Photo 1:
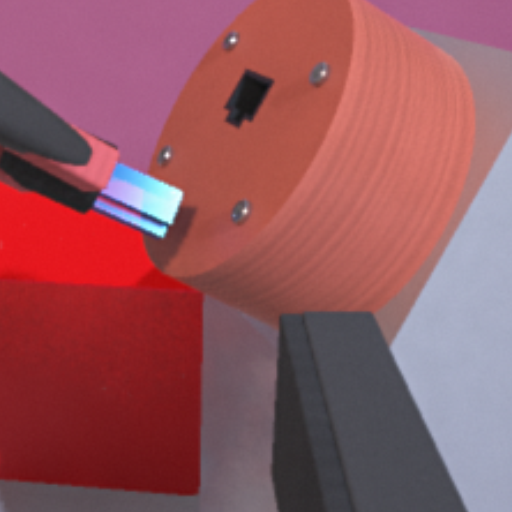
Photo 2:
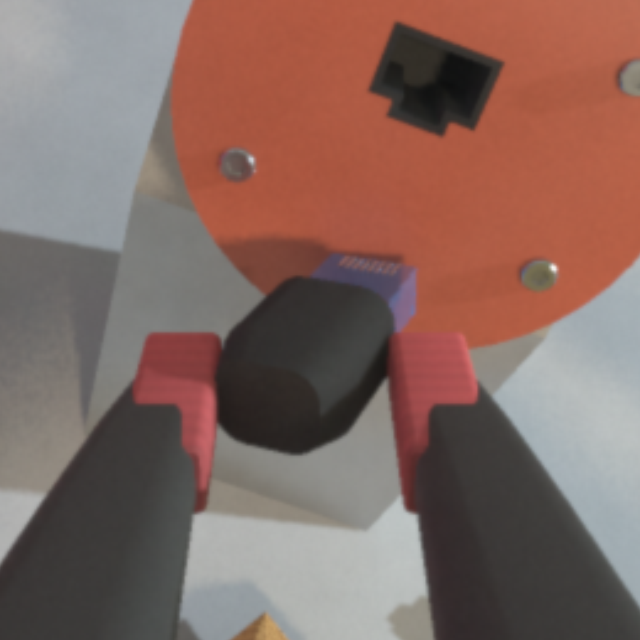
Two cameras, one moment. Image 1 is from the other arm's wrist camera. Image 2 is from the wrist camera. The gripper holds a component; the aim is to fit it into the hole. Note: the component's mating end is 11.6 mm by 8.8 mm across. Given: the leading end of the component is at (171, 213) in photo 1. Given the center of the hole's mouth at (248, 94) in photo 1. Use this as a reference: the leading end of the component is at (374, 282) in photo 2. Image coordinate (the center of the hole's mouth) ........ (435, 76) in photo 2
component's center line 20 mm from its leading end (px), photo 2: (318, 347)
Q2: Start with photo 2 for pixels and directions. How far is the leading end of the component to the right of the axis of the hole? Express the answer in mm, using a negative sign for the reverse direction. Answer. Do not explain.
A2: -7.9
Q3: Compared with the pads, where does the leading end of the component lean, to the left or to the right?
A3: right
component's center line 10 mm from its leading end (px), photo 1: (125, 192)
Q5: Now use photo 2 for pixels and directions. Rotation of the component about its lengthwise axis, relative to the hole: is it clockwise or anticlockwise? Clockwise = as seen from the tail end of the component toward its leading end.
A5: anticlockwise
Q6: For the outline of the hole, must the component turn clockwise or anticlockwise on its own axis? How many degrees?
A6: 20 degrees clockwise
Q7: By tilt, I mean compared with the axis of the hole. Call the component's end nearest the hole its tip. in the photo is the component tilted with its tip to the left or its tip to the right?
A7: right
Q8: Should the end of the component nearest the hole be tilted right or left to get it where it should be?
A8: left
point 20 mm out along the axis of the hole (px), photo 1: (167, 46)
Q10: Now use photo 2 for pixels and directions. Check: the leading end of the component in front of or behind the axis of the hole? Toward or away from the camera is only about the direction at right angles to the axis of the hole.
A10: behind
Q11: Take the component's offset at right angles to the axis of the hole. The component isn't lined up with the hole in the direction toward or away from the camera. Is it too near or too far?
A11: Too far
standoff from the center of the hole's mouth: 3.0 mm
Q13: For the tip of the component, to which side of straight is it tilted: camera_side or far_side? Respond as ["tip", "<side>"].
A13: ["tip", "far_side"]
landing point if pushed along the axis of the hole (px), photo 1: (184, 219)
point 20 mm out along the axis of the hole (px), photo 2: (440, 124)
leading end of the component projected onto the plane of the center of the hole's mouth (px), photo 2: (374, 272)
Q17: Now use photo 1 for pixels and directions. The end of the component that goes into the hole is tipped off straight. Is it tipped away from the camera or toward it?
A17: toward
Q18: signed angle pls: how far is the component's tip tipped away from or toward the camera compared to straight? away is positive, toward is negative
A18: -17°
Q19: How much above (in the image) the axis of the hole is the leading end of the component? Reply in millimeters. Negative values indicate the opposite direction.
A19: -27.7
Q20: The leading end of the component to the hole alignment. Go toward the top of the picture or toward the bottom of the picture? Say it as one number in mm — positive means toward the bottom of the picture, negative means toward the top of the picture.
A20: -27.7
